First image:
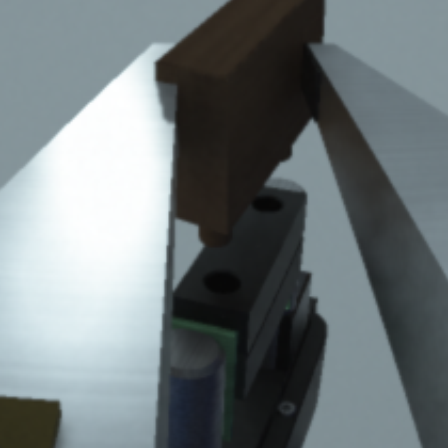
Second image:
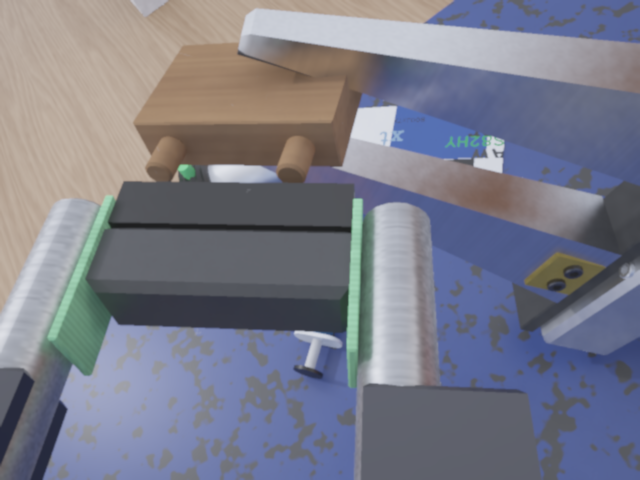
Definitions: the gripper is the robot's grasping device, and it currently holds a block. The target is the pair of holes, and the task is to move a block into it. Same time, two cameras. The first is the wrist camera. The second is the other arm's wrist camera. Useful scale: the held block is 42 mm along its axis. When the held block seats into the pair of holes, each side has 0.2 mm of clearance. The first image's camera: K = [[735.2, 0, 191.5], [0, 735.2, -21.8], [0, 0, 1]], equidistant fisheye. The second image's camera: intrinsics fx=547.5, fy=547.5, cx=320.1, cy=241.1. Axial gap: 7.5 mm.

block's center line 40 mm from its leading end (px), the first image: (251, 21)
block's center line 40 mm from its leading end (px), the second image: (271, 66)
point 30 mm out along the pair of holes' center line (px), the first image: (252, 108)
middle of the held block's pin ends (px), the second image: (221, 175)
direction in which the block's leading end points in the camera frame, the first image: [0.03, 0.93, 0.37]
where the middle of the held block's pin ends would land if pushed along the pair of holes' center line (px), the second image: (215, 201)
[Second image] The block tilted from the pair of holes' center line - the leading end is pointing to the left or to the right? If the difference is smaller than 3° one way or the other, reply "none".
left
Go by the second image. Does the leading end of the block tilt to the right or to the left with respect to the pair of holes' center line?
left
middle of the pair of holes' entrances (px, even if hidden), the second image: (243, 207)
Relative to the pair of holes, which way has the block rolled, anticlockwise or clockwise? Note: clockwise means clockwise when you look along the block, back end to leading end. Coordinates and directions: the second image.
clockwise
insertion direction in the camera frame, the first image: [-0.01, 0.97, 0.23]
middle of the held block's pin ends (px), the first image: (249, 194)
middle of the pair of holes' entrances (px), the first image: (247, 239)
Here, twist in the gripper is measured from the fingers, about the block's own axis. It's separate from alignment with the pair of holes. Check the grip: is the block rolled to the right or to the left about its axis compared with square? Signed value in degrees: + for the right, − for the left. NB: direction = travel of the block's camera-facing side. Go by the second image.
-28
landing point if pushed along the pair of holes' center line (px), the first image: (247, 224)
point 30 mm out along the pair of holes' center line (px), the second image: (262, 112)
